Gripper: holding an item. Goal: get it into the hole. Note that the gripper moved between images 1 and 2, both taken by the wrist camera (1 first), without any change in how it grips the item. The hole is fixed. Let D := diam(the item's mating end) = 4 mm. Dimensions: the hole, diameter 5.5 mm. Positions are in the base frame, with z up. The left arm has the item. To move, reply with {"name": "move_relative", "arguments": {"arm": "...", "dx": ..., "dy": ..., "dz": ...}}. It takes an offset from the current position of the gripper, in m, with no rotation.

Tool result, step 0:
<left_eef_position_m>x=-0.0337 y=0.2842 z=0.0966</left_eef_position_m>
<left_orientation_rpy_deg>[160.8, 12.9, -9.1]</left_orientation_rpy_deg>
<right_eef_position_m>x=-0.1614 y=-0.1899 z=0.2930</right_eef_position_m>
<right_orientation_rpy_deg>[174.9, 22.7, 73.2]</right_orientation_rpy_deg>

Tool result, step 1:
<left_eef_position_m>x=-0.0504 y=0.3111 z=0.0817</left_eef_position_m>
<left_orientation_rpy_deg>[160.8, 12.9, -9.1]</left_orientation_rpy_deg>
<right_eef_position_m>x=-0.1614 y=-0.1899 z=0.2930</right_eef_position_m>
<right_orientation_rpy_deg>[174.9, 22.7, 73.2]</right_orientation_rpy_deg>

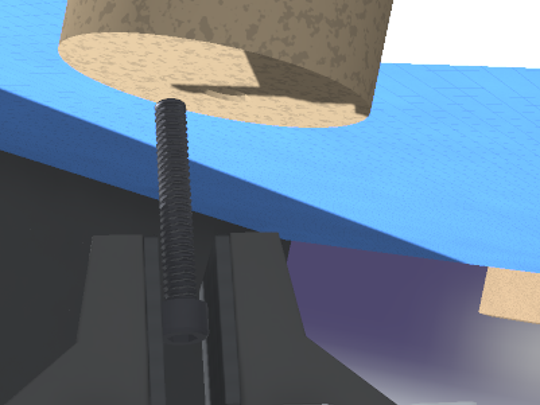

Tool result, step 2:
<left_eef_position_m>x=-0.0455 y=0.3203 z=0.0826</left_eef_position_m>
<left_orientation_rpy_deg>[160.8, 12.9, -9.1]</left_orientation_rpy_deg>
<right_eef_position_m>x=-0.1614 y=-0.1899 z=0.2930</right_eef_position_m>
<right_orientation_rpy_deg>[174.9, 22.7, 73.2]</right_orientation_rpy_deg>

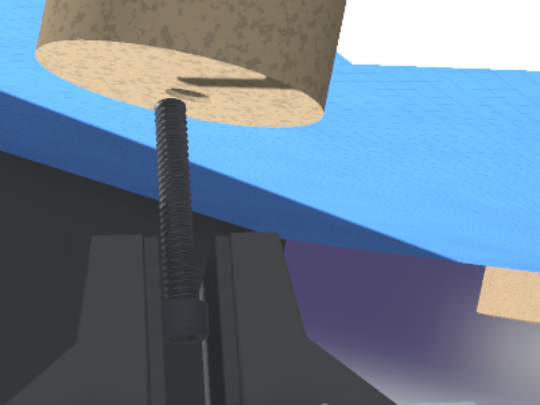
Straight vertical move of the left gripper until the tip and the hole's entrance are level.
{"name": "move_relative", "arguments": {"arm": "left", "dx": 0.0000, "dy": 0.0000, "dz": -0.0031}}

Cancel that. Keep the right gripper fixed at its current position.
{"name": "move_relative", "arguments": {"arm": "right", "dx": 0.0000, "dy": 0.0000, "dz": 0.0000}}

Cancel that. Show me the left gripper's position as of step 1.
x=-0.0504 y=0.3111 z=0.0817
